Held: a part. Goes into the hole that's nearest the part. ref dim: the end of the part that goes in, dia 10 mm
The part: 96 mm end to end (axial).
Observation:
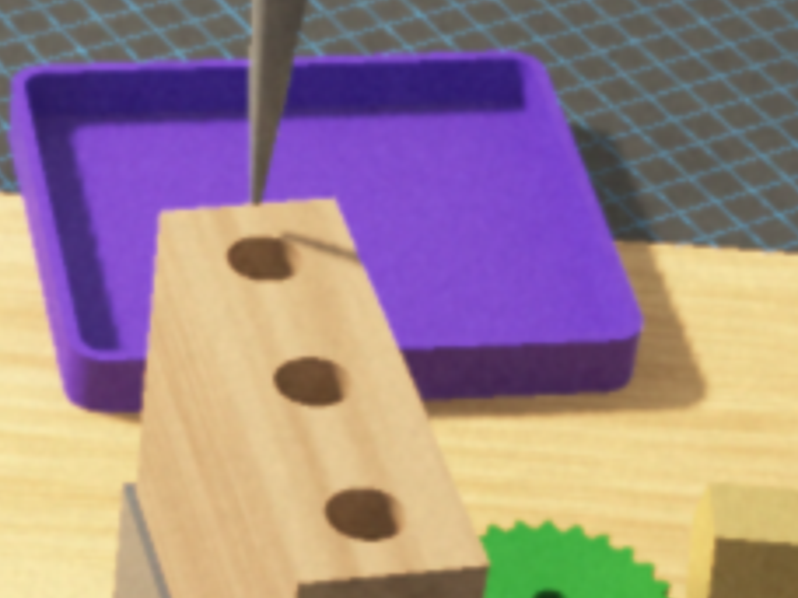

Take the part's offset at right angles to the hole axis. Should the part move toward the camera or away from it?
toward
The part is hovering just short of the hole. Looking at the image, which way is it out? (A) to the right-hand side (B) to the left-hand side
B
